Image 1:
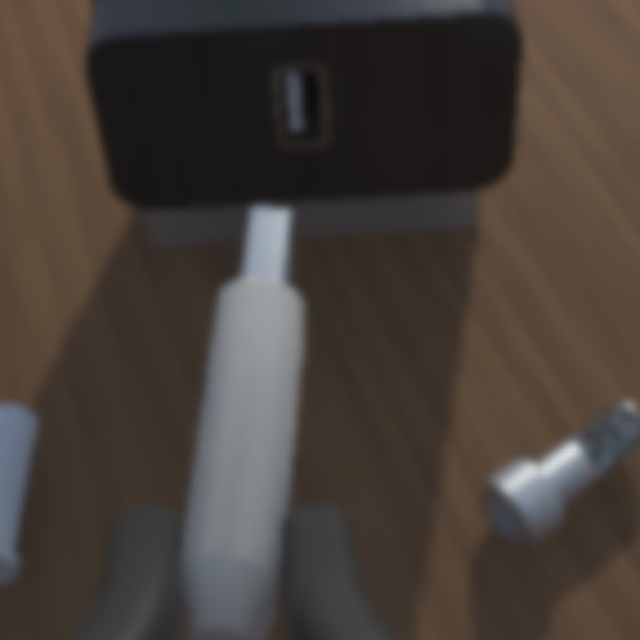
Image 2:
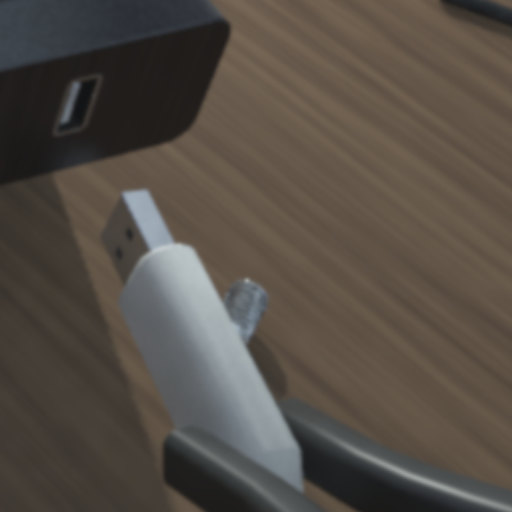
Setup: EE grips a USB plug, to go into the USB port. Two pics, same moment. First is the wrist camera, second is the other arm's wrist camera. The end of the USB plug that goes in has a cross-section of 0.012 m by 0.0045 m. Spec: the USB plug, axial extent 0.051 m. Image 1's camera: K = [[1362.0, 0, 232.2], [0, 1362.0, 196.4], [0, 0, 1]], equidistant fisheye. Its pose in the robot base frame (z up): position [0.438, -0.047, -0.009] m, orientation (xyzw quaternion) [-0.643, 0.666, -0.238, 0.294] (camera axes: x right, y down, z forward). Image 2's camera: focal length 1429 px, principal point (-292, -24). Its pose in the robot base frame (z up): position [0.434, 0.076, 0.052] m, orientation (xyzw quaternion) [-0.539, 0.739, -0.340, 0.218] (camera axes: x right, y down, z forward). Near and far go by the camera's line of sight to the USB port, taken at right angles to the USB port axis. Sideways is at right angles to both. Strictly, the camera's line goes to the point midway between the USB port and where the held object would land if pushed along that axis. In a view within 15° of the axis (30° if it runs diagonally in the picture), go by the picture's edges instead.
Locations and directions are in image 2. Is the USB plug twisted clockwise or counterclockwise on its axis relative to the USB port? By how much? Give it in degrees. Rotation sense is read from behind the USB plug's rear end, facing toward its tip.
clockwise, 3 degrees
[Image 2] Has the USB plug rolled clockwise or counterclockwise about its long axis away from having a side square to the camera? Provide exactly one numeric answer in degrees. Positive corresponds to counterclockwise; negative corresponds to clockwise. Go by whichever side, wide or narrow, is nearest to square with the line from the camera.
-32
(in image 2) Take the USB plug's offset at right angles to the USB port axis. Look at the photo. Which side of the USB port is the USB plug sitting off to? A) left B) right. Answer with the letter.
A
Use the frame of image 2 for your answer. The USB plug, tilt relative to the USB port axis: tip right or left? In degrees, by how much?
right, 7 degrees
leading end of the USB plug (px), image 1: (271, 240)
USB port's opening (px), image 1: (301, 107)
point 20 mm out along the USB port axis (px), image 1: (308, 220)
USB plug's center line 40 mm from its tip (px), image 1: (234, 546)
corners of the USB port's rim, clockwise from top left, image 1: (278, 71), (320, 68), (324, 141), (284, 144)
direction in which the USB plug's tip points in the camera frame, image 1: [0.11, -0.75, 0.65]
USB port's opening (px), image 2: (77, 105)
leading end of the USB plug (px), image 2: (122, 212)
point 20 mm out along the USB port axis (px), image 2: (138, 192)
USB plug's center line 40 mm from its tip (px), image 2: (237, 442)
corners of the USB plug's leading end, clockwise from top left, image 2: (121, 191), (147, 188), (123, 233), (98, 236)
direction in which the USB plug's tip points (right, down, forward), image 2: [-0.21, -0.70, 0.68]
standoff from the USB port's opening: 22.5 mm
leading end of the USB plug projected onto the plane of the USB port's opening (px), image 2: (54, 113)
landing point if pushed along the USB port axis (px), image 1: (268, 112)
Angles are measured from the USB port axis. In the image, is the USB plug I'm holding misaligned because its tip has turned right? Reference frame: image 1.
Yes
